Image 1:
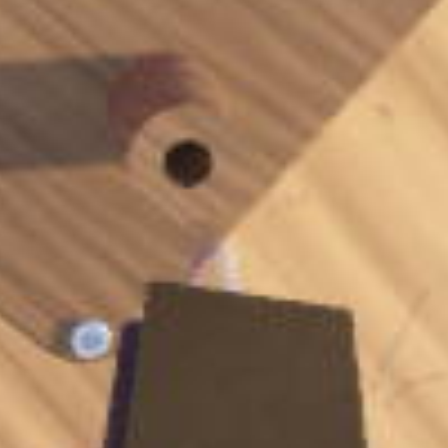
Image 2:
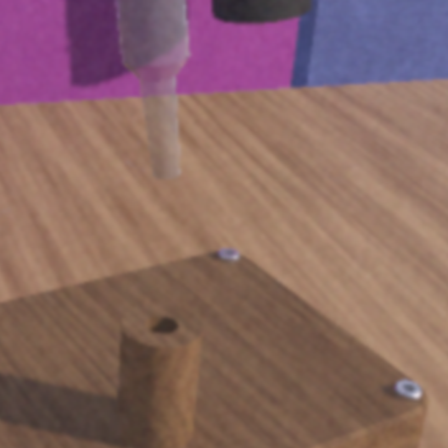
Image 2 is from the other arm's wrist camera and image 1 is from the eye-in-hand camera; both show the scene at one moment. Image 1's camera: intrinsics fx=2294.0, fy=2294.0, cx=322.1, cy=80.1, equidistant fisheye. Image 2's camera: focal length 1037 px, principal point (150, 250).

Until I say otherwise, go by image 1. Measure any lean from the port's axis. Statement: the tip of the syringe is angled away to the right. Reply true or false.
true
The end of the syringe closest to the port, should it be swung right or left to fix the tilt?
It should be swung left.
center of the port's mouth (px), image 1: (187, 163)
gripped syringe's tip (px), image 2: (166, 174)
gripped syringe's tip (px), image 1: (213, 254)
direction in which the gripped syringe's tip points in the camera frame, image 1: [-0.02, -0.28, 0.96]
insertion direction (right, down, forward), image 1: [-0.19, -0.28, 0.94]
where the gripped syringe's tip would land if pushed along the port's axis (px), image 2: (155, 324)
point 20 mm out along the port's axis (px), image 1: (211, 222)
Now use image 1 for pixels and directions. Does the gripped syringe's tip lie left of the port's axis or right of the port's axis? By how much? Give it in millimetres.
1 mm left
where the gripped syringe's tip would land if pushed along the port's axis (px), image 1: (178, 167)
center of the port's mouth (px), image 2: (162, 324)
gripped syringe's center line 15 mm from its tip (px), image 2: (158, 85)
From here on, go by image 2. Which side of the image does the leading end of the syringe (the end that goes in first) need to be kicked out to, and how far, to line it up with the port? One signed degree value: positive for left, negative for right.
9°
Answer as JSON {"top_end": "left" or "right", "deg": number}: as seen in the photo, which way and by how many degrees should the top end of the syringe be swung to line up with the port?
{"top_end": "right", "deg": 9}
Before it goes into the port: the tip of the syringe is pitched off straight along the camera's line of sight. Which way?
Toward the lens
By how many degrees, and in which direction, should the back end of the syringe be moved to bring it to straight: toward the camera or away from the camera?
3°, toward the camera
